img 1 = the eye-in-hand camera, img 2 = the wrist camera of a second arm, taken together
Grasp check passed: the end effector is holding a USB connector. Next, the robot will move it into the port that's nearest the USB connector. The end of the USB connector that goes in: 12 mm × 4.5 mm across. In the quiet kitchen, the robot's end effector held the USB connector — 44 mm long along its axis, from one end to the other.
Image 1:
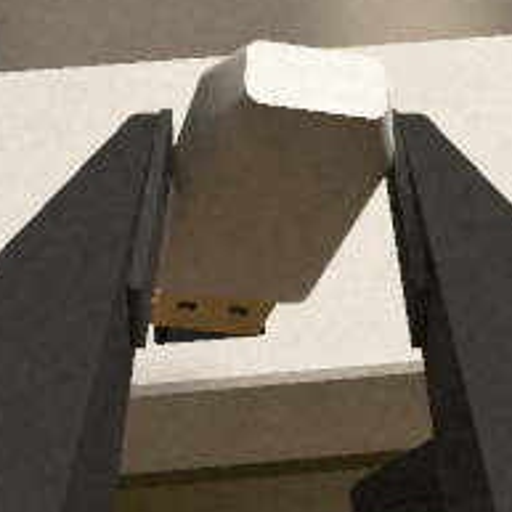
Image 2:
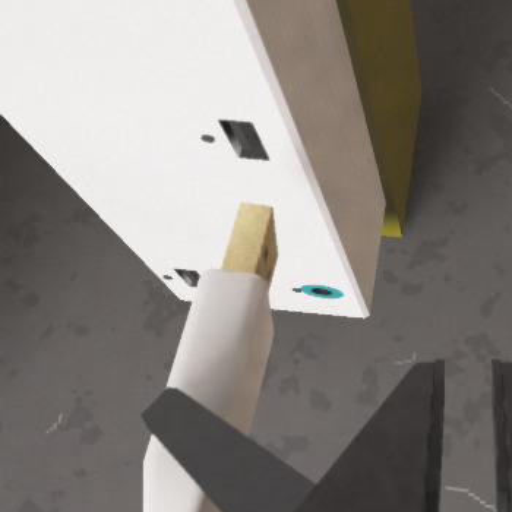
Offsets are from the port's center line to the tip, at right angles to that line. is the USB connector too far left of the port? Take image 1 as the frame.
yes
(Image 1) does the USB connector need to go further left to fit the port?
no
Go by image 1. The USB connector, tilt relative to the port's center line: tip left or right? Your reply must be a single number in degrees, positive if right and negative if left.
-14
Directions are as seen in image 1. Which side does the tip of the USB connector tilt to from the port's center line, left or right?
Left
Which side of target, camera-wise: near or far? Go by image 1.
Near.
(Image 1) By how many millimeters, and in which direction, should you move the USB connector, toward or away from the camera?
4 mm away from the camera
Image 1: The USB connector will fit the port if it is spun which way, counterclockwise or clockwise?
counterclockwise
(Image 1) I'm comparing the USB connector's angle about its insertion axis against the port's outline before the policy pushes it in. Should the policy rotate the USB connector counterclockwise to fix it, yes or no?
Yes.
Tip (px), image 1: x=201, y=310
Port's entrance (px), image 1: x=208, y=319
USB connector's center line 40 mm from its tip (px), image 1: x=303, y=106
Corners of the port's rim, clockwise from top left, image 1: x=152, y=303, x=262, y=293, x=265, y=335, x=154, y=345
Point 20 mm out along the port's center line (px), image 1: x=200, y=241
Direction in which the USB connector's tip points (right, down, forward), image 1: [-0.25, 0.58, 0.78]
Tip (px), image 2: x=260, y=228
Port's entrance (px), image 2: x=244, y=140
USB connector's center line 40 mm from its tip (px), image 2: x=184, y=504
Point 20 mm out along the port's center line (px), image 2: x=219, y=273
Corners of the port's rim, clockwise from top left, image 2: x=216, y=118, x=252, y=121, x=271, y=161, x=238, y=158
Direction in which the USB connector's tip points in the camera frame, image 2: [0.11, -0.84, 0.53]
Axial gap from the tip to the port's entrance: 13 mm
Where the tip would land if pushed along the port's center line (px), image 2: x=275, y=144
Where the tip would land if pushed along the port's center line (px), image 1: x=207, y=356
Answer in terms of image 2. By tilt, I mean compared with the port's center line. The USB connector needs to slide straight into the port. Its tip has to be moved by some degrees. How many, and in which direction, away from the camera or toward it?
14 degrees, toward the camera.
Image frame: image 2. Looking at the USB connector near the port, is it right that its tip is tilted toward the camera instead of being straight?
No
